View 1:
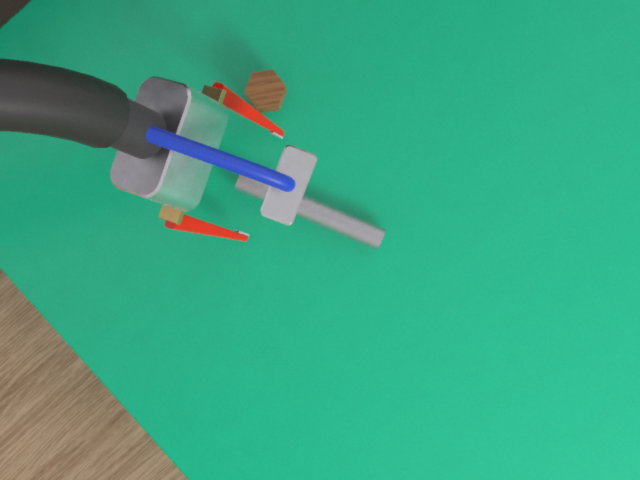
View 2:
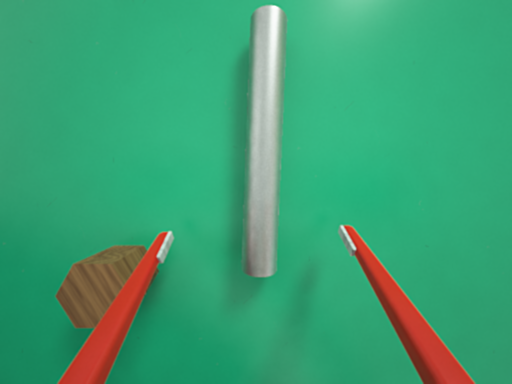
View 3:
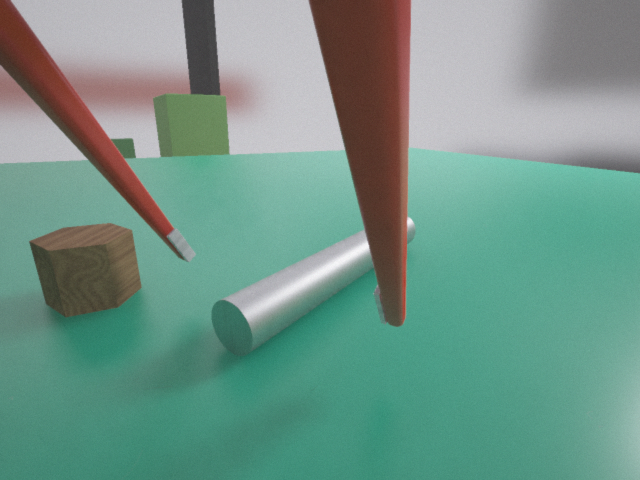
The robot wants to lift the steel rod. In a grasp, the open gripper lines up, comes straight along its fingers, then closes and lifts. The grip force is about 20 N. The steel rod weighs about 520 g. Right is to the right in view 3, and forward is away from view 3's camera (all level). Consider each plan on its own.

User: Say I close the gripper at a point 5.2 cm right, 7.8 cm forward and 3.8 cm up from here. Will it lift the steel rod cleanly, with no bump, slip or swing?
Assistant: No

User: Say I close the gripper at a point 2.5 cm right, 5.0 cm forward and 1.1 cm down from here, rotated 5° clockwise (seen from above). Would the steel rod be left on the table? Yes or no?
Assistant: No

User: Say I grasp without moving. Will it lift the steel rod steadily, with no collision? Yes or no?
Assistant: No

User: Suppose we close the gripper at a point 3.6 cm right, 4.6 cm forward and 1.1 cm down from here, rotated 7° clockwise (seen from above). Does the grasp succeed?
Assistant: Yes.

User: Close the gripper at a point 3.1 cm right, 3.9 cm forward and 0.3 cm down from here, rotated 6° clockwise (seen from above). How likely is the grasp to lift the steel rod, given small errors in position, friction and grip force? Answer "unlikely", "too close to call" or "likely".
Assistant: too close to call

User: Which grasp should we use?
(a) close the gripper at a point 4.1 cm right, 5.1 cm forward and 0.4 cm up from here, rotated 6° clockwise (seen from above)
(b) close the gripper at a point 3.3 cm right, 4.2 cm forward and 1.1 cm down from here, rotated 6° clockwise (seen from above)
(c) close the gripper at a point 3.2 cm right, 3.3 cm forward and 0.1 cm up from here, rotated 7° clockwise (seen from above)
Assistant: (b)
